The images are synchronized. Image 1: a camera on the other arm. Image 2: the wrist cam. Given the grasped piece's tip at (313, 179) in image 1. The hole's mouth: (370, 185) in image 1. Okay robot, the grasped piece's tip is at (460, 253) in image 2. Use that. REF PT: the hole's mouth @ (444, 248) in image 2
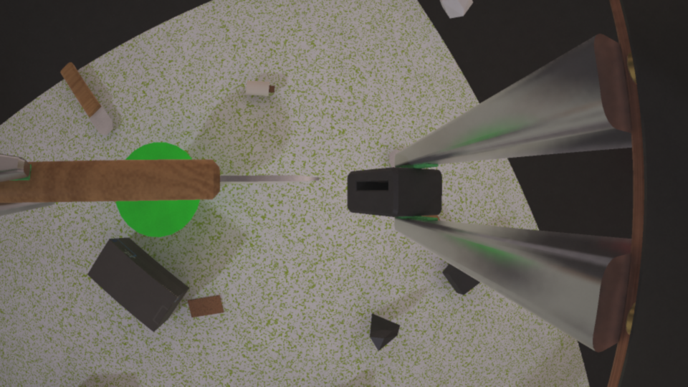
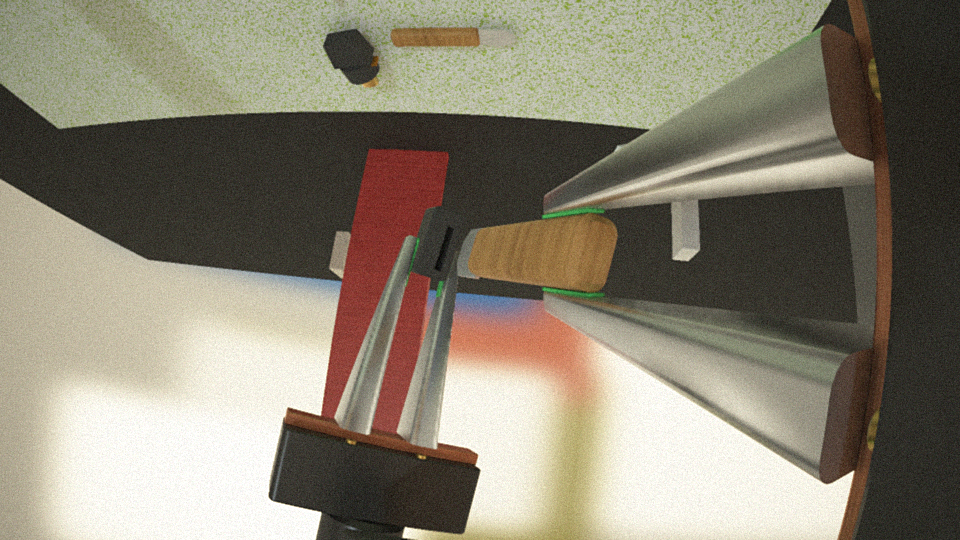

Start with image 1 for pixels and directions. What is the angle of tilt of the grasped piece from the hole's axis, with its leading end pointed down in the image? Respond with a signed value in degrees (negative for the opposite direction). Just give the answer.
-1
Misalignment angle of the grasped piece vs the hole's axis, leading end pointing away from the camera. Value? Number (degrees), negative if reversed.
-1
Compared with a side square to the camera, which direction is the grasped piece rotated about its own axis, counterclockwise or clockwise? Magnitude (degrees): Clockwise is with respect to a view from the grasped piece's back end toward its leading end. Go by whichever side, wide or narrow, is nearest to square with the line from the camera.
Counterclockwise, 2 deg
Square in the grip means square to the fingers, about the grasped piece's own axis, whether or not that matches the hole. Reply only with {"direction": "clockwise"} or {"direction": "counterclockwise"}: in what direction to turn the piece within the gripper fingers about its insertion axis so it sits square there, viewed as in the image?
{"direction": "counterclockwise"}
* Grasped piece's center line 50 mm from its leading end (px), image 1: (154, 180)
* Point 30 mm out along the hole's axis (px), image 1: (290, 184)
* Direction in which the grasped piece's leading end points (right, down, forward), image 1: [0.90, -0.01, 0.43]
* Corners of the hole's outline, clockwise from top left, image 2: (448, 226), (454, 228), (440, 271), (434, 269)
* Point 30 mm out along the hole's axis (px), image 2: (463, 250)
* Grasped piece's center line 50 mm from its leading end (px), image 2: (502, 252)
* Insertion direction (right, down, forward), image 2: [-0.32, -0.06, 0.95]
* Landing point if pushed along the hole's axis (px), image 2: (447, 251)
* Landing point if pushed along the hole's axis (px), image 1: (371, 180)
